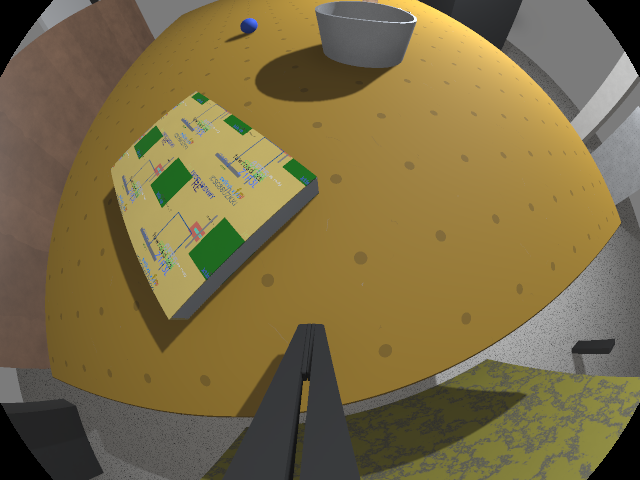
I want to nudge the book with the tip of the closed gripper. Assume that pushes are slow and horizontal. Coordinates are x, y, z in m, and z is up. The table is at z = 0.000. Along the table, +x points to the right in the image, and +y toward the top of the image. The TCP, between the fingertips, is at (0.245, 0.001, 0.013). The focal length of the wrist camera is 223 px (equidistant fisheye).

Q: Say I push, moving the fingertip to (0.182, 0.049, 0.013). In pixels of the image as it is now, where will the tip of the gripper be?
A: (211, 240)

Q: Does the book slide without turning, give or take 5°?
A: Yes

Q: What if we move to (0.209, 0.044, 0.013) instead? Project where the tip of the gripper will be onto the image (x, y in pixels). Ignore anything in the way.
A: (250, 248)

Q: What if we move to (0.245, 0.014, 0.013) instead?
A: (311, 302)
